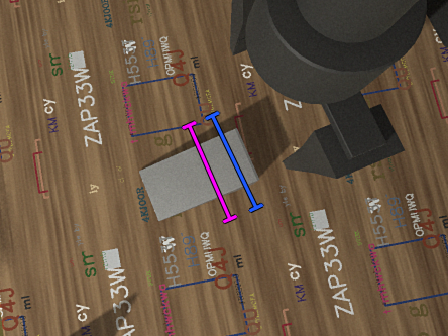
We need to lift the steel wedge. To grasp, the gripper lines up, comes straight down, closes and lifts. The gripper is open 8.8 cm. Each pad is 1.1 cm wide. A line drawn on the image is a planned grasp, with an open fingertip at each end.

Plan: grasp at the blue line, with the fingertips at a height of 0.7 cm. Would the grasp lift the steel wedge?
Yes.
